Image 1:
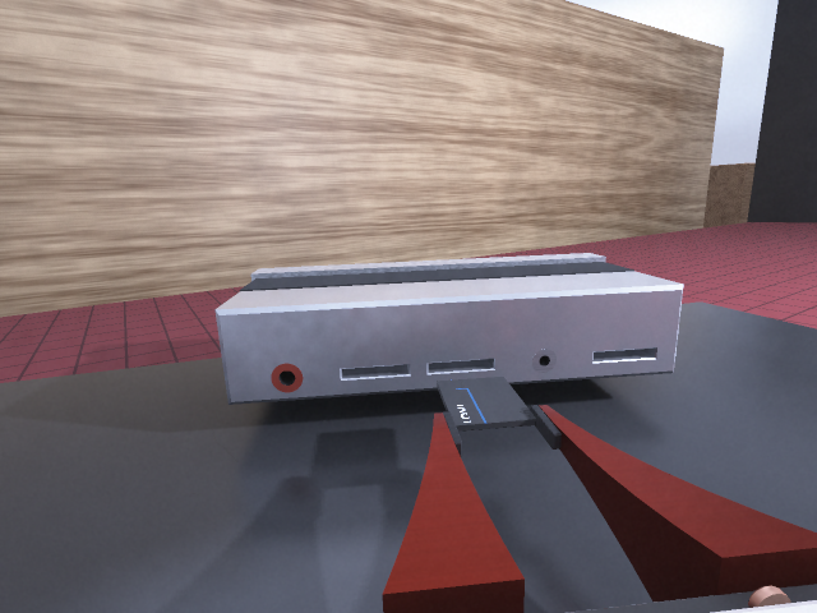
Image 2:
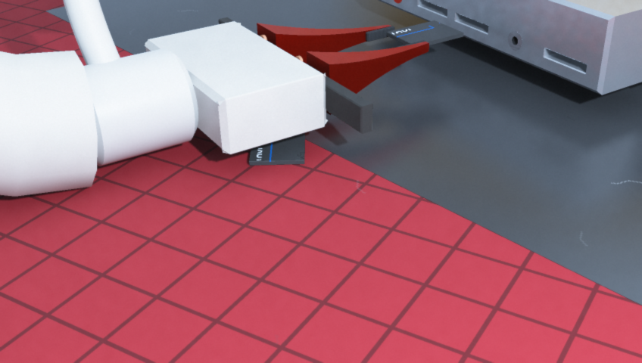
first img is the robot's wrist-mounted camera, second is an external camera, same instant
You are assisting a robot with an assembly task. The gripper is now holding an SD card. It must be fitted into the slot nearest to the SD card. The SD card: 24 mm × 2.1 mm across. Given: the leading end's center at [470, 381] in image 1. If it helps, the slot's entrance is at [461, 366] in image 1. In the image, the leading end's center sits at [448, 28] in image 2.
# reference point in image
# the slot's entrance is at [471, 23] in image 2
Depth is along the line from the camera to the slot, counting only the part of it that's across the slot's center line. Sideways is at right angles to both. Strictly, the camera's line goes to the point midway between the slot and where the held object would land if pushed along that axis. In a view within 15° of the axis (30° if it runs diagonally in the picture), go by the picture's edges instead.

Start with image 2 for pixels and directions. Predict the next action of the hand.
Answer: It's lined up and straight, so guide it straight in.
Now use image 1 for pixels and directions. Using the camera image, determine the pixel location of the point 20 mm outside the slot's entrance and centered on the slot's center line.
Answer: [473, 387]
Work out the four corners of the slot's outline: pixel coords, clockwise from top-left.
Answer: [428, 363], [494, 359], [493, 369], [428, 373]
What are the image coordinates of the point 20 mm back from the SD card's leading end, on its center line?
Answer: [484, 406]
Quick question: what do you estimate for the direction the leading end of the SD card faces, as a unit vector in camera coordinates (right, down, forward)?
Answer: [-0.09, -0.23, 0.97]
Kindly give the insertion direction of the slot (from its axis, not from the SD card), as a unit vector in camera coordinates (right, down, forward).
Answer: [-0.09, -0.23, 0.97]
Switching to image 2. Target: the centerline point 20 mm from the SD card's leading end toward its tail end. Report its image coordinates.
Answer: [418, 35]
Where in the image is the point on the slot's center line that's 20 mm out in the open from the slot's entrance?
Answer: [442, 30]
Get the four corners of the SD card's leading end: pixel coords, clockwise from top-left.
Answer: [434, 20], [464, 32], [463, 36], [434, 24]
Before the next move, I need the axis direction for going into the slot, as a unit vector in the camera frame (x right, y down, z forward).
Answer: [0.85, -0.28, 0.45]
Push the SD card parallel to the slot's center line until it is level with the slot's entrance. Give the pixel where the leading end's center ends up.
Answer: [471, 22]
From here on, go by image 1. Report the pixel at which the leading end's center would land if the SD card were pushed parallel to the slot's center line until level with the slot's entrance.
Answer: [461, 365]
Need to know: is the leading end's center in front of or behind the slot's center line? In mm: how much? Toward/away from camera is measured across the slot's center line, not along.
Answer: 0 mm
